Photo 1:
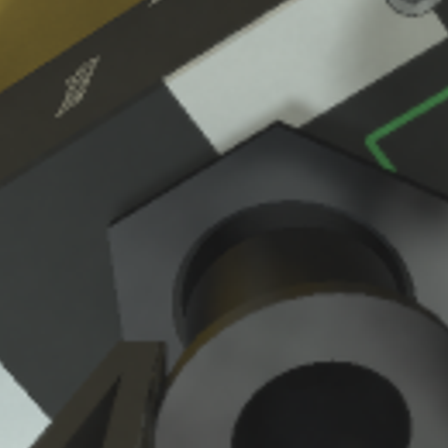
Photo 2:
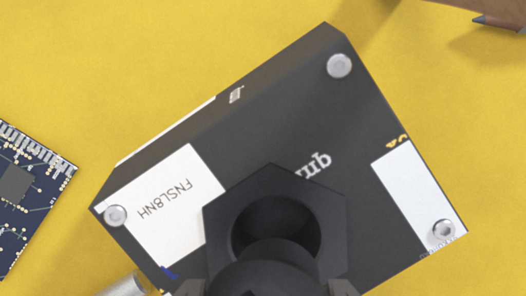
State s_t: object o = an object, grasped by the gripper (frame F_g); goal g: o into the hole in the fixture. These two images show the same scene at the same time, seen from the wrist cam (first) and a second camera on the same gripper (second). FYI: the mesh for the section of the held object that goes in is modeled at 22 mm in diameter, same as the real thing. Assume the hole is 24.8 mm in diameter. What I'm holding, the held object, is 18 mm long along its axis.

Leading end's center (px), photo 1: (293, 323)
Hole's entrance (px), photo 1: (294, 309)
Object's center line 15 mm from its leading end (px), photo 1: (316, 416)
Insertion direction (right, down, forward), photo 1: [0.03, -0.35, 0.94]
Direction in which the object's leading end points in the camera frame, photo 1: [-0.15, -0.35, 0.92]
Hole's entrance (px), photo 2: (276, 240)
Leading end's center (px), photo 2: (276, 277)
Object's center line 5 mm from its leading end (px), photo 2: (274, 287)
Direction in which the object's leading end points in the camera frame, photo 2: [0.15, -0.29, 0.94]
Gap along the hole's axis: 10.2 mm
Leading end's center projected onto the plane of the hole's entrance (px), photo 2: (274, 257)
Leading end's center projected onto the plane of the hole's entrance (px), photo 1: (297, 269)
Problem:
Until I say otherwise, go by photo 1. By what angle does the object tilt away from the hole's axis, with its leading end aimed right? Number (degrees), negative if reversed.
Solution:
-10
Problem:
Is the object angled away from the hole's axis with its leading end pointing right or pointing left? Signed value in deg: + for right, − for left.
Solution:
-10
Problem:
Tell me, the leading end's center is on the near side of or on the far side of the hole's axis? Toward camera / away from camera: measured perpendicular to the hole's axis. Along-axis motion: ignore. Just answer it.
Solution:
Near side
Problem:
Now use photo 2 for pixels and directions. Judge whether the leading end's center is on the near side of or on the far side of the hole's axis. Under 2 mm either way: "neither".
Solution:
Far side
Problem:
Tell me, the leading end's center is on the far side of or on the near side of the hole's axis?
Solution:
Far side
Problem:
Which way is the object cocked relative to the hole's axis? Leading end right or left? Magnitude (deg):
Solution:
Right, 10°
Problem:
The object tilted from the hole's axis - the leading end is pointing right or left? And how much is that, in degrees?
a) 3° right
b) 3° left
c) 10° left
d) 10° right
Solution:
d
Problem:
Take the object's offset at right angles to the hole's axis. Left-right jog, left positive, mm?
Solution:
-0.9 mm
